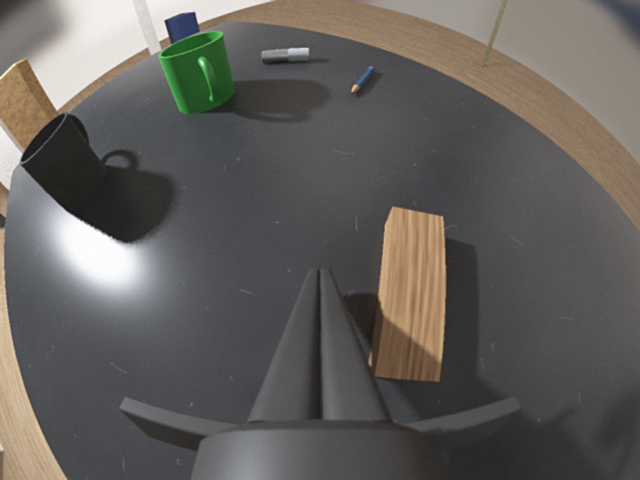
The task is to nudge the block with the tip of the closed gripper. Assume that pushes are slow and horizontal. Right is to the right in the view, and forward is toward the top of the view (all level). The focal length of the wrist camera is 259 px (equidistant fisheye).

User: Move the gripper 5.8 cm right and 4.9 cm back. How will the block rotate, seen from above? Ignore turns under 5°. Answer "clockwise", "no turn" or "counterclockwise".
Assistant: counterclockwise

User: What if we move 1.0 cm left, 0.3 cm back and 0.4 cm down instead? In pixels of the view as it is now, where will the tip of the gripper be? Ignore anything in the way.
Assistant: (302, 281)

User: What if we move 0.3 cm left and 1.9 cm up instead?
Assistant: (314, 261)
